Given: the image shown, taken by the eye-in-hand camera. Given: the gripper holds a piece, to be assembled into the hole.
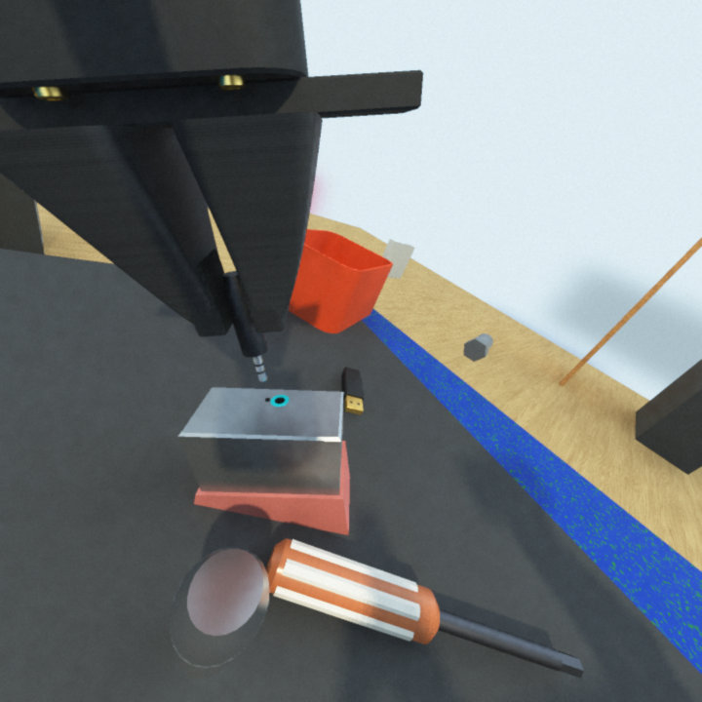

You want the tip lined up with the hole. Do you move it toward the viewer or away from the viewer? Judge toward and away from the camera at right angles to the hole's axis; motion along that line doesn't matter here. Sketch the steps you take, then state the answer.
Tip at (263, 379), hole at (279, 400)
Gap along the axis ≈ 5.7 mm
Pushed straight in, it lands at (265, 390)
Its miss has a component of 12.1 px away from the viewer
Scale that way ≈ 1.55 px/mm
Offset = 12.1 / 1.55 = 7.8 mm
=> Toward
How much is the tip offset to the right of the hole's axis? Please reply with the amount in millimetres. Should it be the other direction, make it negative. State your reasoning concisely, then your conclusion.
Tip at (263, 379), hole at (279, 400)
Gap along the axis ≈ 5.7 mm
Pushed straight in, it lands at (265, 390)
Its miss has a component of 12.8 px to the left
Scale that way ≈ 2.55 px/mm
Offset = 12.8 / 2.55 = 5.0 mm
=> -5.0
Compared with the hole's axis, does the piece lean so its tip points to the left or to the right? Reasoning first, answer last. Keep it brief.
Tip at (263, 379)
30 mm back along its center line: (244, 311)
If it were straight, that would be at (252, 311)
The difference has a component of 8.4 px to the left
At about 3.02 px/mm, that's 8.4 / 3.02 = 2.8 mm
Its tail end leans asin(2.8 / 30) = 5° that way, so its tip points to the right
=> Right
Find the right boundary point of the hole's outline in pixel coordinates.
(285, 399)
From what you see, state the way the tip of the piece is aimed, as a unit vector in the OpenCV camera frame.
[0.06, 0.84, 0.54]
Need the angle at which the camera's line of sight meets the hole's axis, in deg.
50°
